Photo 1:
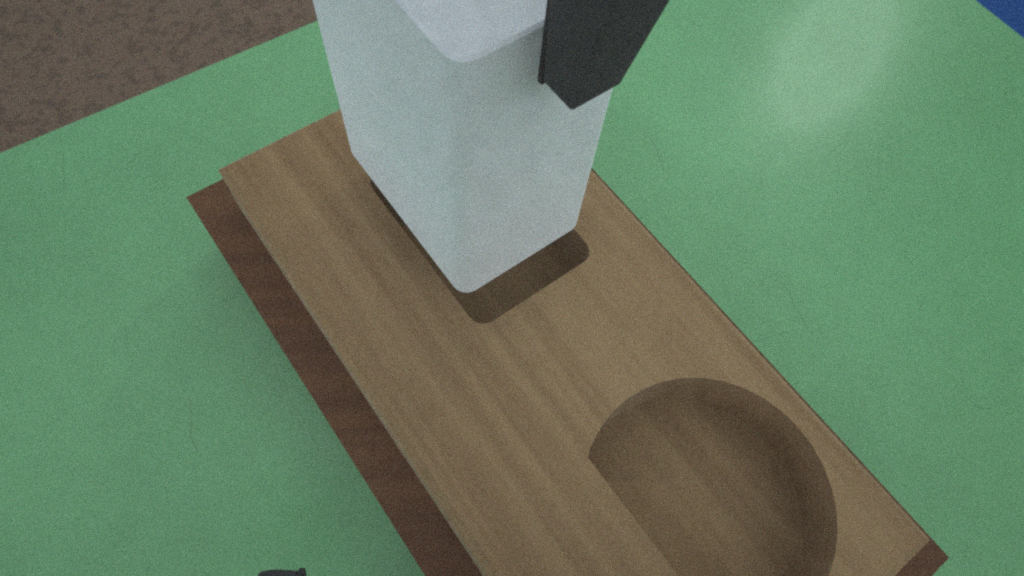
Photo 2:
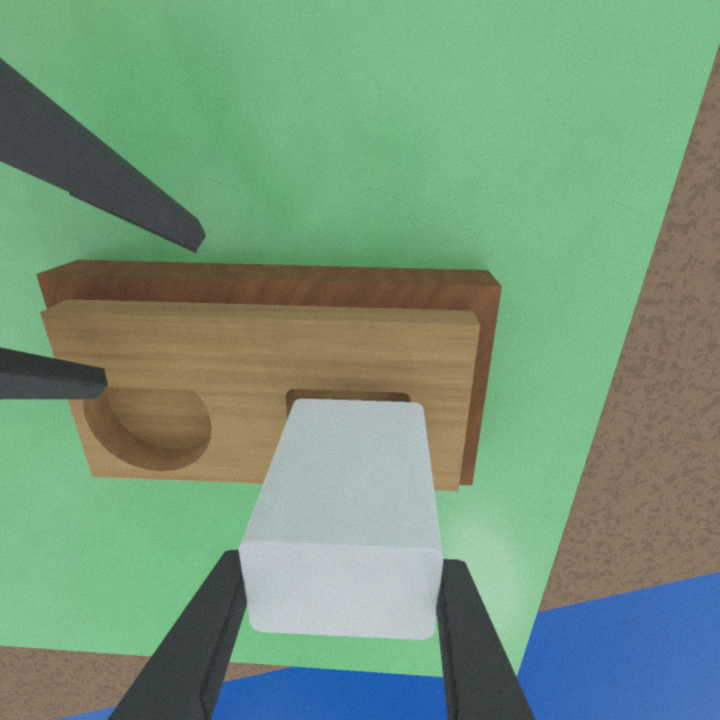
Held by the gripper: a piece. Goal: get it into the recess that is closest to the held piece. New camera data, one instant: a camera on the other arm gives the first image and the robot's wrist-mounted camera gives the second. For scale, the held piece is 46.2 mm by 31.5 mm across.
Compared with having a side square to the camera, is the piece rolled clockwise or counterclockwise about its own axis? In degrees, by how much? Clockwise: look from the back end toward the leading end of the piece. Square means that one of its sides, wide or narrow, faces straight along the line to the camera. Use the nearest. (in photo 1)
33° counterclockwise

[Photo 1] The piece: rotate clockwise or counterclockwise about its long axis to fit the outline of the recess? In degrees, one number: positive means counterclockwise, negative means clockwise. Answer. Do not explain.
0

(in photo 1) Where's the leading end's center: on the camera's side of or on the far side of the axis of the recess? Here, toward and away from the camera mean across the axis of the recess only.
far side

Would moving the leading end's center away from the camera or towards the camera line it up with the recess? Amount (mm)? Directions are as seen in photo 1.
3 mm towards

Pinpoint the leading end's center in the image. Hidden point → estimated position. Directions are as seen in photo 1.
(462, 184)

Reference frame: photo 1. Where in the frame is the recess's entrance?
(478, 215)

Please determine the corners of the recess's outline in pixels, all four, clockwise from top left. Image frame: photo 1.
(364, 177), (477, 117), (595, 254), (479, 329)

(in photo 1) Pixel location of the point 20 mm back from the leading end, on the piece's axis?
(461, 125)

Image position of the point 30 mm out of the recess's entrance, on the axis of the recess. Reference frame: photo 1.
(479, 132)

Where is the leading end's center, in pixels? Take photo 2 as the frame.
(357, 437)

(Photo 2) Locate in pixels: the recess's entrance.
(348, 427)

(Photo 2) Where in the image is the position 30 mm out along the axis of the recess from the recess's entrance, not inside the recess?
(340, 478)

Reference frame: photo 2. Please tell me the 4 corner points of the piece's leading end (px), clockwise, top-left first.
(294, 398), (422, 403), (417, 472), (298, 468)

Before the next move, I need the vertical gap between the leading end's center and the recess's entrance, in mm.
8

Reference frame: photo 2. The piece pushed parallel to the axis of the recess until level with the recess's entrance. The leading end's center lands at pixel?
(359, 424)

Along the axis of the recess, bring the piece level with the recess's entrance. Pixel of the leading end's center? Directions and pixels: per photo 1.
(462, 205)
